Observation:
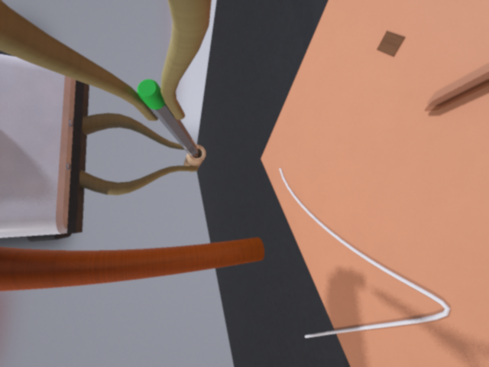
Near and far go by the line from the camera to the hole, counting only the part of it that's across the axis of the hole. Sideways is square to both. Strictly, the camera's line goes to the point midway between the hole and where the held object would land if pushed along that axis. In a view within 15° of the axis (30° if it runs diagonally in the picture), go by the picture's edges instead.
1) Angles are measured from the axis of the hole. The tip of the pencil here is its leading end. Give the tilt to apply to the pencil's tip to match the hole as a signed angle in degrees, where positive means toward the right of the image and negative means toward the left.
-17°
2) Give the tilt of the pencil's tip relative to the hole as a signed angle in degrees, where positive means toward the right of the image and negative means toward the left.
+17°
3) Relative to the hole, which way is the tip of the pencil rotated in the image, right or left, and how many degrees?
Right, 17 degrees
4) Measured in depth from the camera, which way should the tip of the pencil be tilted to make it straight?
Toward the camera
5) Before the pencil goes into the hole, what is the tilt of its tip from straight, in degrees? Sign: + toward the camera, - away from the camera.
-9°
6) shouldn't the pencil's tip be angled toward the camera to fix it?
yes
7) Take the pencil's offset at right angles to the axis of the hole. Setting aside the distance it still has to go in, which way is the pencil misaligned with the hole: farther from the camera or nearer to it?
Nearer
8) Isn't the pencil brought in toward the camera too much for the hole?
Yes
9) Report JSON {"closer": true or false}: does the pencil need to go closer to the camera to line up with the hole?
{"closer": false}
